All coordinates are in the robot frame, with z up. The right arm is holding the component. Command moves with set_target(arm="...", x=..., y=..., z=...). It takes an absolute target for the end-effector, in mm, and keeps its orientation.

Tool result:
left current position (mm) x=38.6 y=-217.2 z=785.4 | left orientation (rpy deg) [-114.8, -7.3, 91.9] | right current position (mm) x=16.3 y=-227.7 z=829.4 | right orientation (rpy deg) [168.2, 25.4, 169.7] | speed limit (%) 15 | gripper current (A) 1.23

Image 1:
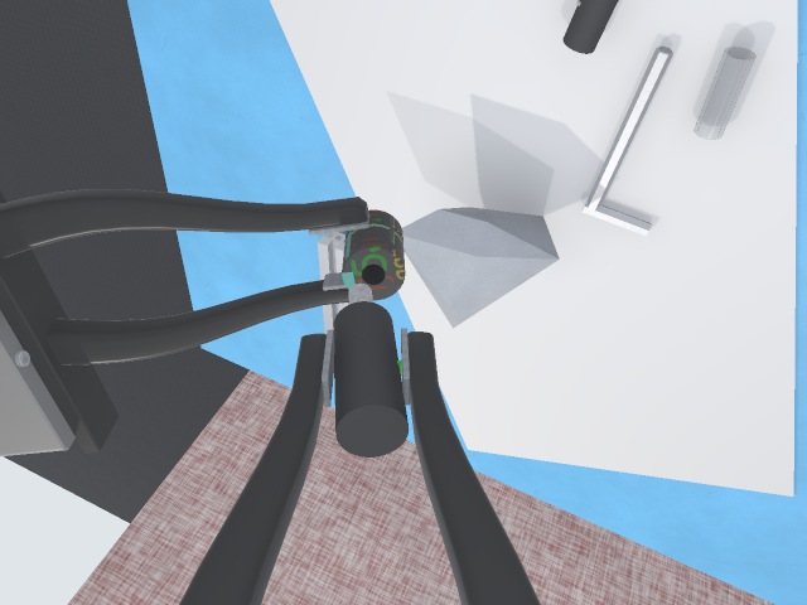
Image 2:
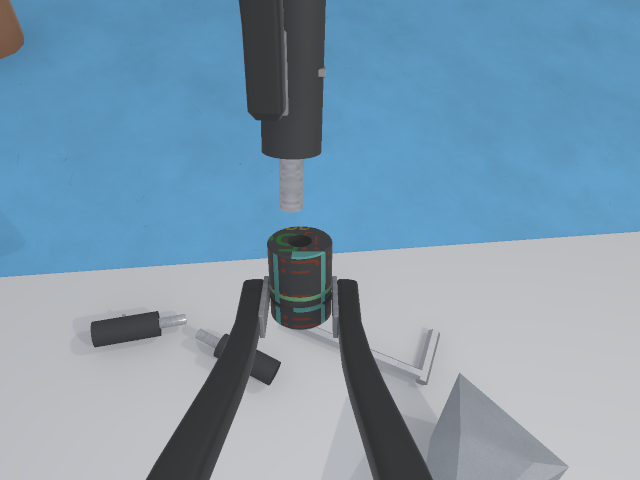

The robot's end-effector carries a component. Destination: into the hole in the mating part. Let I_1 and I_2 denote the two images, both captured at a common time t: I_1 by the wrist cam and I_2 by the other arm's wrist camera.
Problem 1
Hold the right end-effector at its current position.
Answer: set_target(arm="right", x=16.3, y=-227.7, z=829.4)
